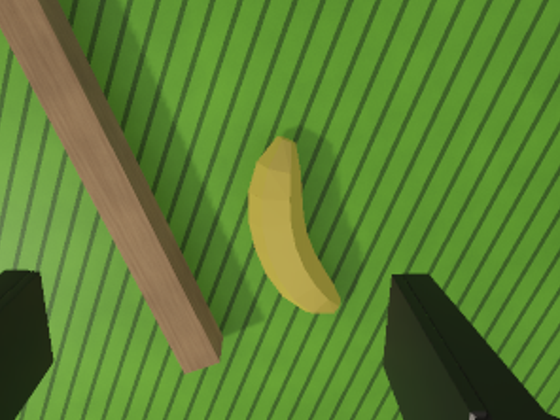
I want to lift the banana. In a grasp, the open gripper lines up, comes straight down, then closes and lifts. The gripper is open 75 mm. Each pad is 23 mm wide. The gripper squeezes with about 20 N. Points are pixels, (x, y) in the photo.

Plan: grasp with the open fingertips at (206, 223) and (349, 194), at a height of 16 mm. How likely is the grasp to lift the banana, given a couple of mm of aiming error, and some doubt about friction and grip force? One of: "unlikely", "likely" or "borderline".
borderline
